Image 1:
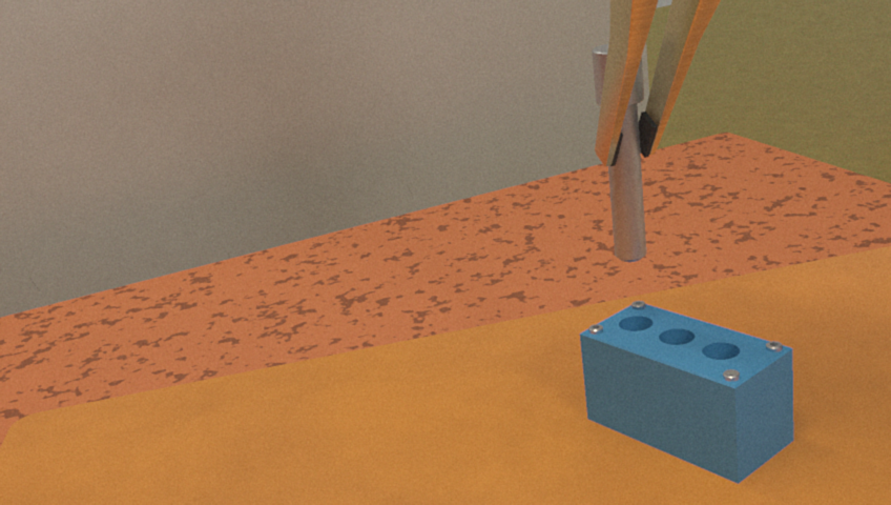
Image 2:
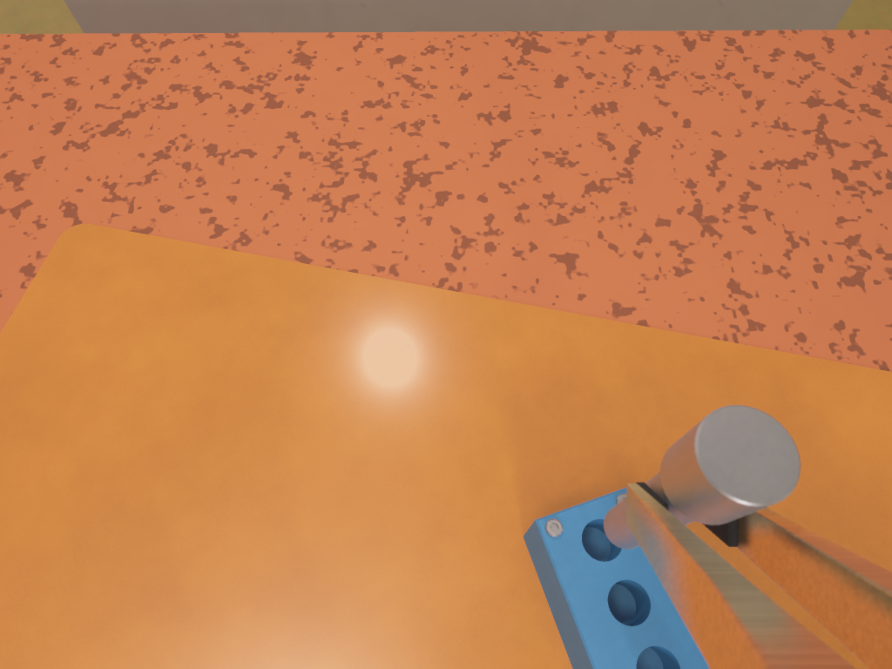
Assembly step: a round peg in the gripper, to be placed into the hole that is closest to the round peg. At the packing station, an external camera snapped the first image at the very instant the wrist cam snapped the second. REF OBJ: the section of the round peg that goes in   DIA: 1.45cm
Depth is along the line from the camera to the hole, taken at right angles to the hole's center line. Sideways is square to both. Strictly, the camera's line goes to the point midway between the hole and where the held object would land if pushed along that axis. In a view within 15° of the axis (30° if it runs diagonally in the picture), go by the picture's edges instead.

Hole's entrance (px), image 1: (635, 323)
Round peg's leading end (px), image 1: (631, 257)
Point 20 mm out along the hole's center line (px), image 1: (633, 284)
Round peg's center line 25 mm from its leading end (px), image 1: (627, 206)
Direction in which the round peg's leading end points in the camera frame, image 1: [0.13, 0.92, 0.37]
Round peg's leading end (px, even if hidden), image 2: (623, 527)
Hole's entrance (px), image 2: (602, 540)
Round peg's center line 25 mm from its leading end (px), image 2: (644, 515)
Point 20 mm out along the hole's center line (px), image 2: (614, 532)
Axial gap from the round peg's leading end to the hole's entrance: 34 mm
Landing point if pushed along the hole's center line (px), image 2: (601, 541)
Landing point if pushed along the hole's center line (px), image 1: (635, 324)
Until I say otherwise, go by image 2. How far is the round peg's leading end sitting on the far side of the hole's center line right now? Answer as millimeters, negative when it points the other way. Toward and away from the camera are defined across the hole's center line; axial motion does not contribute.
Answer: -1
